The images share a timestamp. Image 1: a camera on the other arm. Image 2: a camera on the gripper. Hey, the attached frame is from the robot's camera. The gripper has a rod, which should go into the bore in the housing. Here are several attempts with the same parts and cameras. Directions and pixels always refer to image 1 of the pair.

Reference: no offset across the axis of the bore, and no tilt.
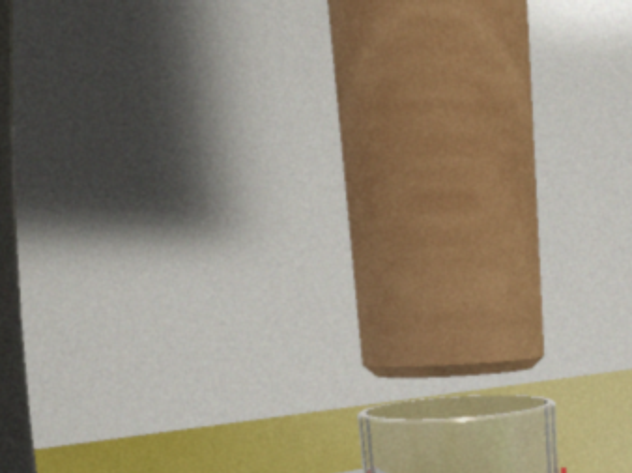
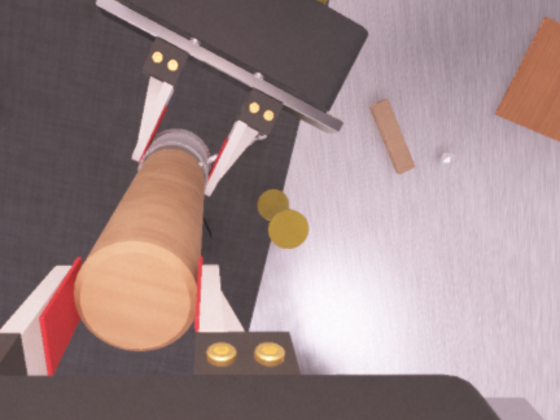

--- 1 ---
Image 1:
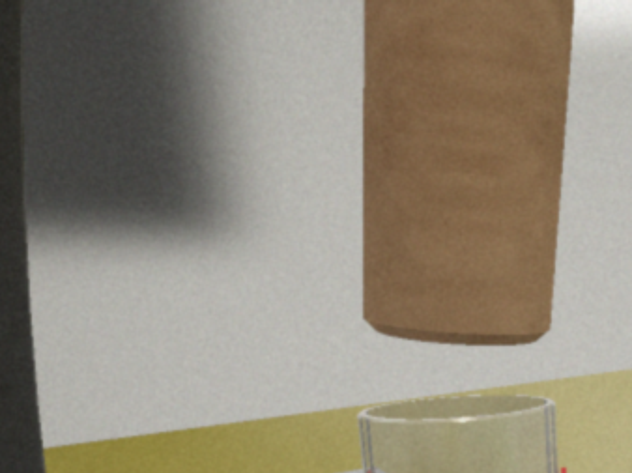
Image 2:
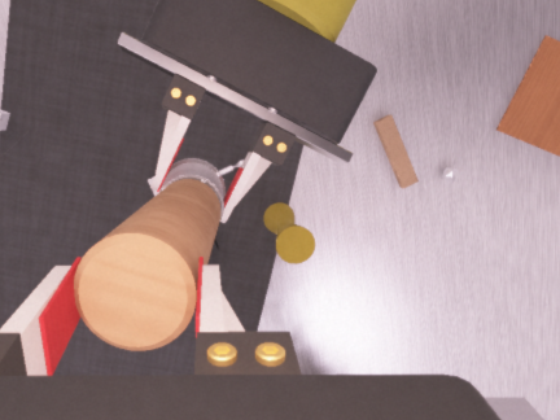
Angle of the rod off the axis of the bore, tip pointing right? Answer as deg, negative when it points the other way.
-6
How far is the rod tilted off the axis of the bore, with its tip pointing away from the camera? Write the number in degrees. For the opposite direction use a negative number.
6
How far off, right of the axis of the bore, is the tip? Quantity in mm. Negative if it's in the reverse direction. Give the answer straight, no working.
0.8
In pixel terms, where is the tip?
(457, 333)
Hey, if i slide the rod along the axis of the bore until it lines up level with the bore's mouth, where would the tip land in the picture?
(463, 407)

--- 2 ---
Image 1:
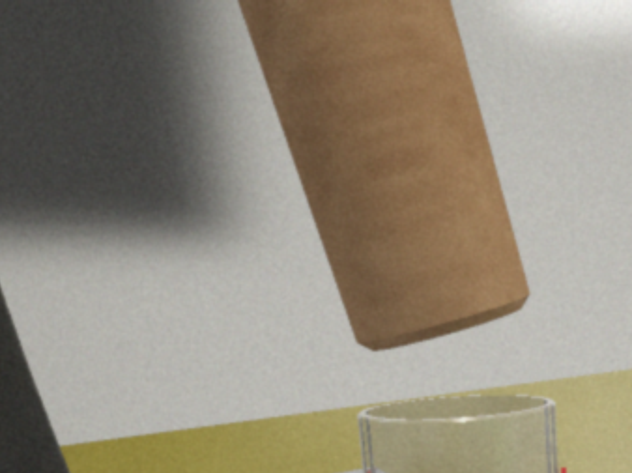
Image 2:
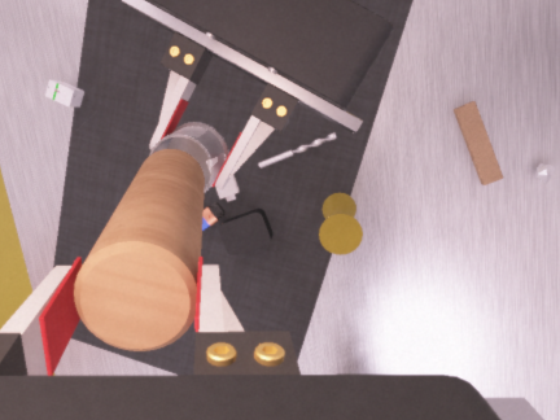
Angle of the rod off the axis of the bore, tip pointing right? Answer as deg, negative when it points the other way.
13
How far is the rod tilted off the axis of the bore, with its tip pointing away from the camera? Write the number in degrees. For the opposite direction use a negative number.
4
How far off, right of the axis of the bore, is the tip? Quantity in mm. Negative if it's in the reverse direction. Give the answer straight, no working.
-0.8
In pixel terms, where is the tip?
(447, 328)
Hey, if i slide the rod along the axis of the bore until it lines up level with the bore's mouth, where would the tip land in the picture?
(453, 404)

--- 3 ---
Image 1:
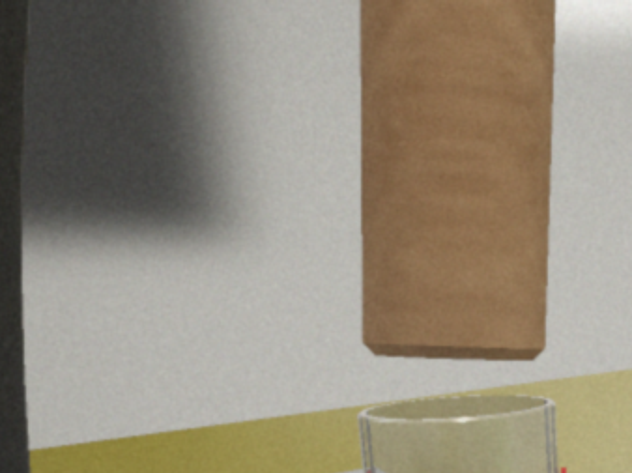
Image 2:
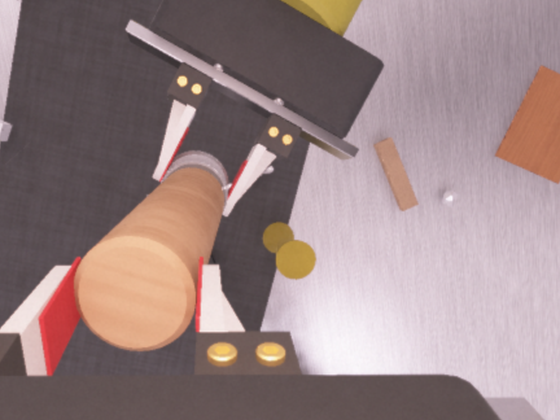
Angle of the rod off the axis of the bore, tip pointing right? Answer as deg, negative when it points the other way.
-5
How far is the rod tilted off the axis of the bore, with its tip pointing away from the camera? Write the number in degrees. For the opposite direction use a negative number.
-2
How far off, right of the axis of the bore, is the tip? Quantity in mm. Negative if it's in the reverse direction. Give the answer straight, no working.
0.1
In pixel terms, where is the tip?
(455, 357)
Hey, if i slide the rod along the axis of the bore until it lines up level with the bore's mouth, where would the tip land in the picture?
(458, 405)

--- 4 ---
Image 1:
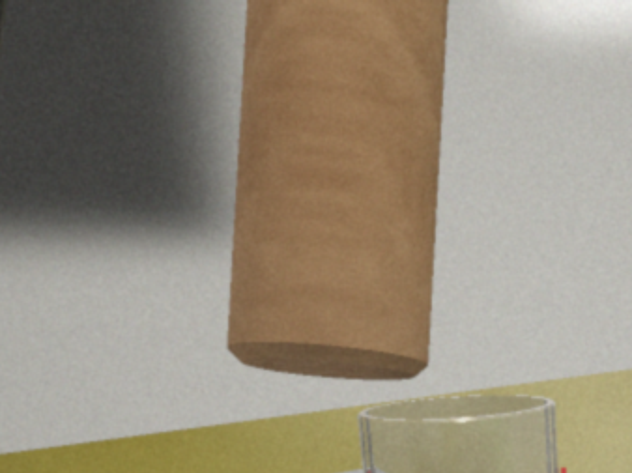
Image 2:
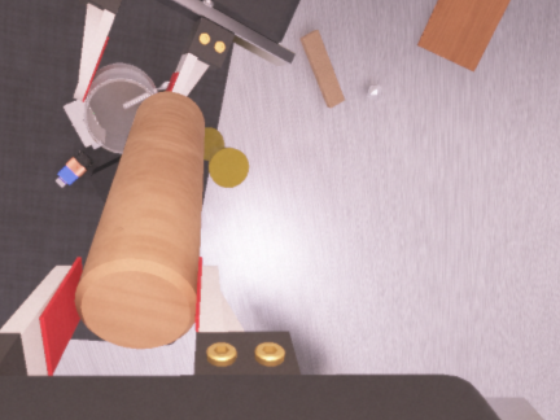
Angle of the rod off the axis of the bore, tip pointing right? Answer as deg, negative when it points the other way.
-8
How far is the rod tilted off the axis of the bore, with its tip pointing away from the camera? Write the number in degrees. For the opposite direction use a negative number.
-10
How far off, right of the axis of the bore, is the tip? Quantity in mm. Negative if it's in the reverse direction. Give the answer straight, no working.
-20.2
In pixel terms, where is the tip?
(331, 370)
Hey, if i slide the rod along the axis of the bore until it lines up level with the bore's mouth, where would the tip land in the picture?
(335, 416)
